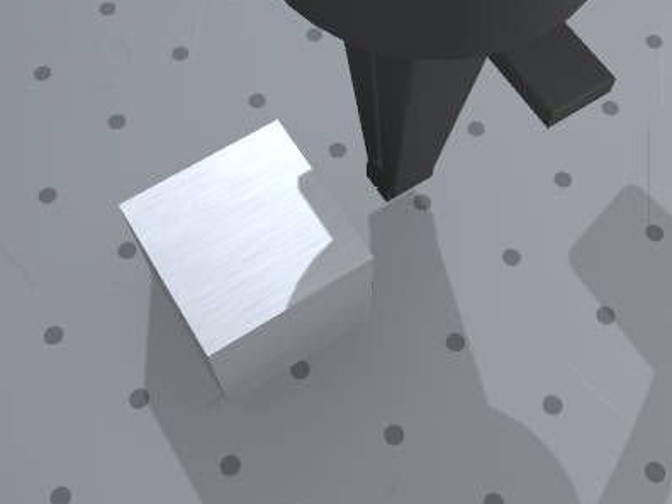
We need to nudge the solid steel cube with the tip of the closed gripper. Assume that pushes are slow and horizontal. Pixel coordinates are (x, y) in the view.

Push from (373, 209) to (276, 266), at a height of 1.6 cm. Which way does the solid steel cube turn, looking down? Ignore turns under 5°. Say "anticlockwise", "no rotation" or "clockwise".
no rotation
